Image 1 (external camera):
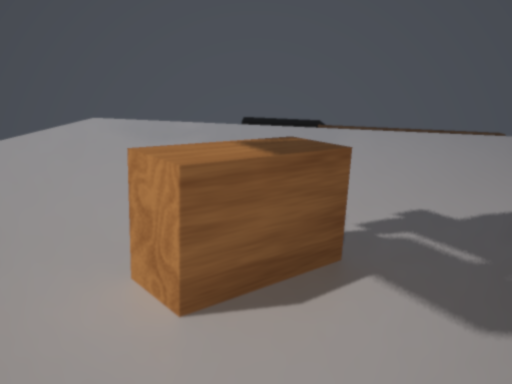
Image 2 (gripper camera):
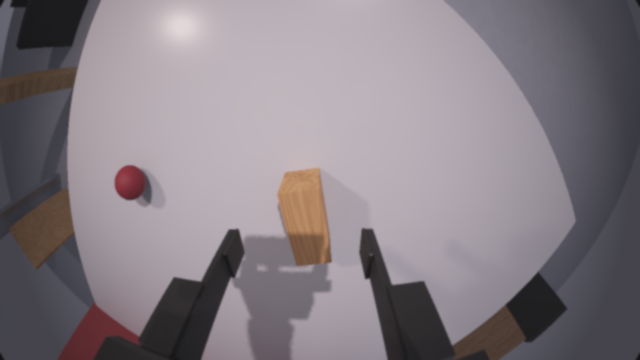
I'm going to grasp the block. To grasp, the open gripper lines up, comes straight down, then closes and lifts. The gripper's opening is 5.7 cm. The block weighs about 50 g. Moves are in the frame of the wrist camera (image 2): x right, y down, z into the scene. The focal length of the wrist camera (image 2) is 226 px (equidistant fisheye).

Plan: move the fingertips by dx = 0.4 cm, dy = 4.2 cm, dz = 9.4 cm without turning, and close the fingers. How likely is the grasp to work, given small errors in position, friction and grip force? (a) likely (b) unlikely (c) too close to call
b

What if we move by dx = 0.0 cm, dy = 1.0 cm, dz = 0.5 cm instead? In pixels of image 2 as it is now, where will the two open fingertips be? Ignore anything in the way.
(246, 256) and (357, 257)

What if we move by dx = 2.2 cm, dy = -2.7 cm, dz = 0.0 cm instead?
(285, 186) and (405, 184)

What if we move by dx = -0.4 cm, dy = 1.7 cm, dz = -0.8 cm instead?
(232, 277) and (353, 279)

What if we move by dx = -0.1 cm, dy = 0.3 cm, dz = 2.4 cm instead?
(254, 234) and (351, 234)

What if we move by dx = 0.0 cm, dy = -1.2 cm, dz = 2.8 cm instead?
(256, 210) and (352, 208)

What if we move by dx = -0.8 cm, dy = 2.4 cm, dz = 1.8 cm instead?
(242, 270) and (338, 272)

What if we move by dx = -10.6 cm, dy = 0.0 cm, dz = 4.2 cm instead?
(145, 216) and (199, 219)

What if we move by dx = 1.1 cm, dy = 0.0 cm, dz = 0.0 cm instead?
(264, 241) and (383, 239)
